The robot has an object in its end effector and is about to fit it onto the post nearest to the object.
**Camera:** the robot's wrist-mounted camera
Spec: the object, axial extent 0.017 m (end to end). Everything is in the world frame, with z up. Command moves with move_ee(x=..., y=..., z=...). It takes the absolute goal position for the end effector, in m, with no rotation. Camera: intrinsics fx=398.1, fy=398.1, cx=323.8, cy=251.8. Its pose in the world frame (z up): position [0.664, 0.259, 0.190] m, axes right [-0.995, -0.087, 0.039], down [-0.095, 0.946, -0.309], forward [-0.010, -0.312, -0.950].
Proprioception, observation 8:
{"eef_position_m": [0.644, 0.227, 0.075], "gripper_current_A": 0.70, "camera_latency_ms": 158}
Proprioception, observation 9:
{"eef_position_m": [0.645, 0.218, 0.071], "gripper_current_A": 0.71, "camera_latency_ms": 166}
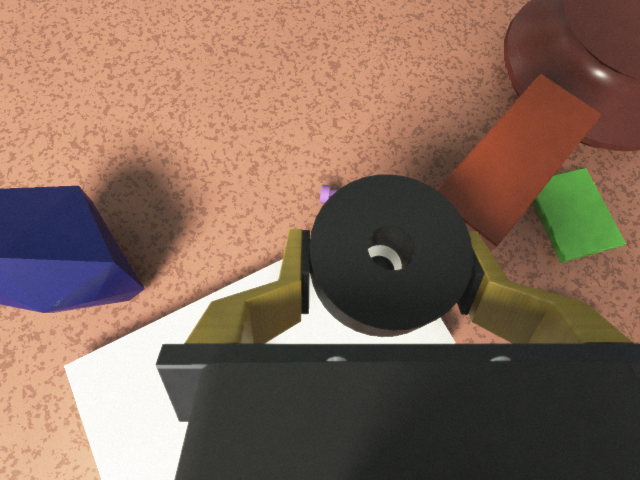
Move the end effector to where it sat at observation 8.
move_ee(x=0.644, y=0.227, z=0.075)

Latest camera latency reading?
166 ms

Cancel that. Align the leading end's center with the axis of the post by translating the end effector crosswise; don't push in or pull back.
move_ee(x=0.645, y=0.219, z=0.071)
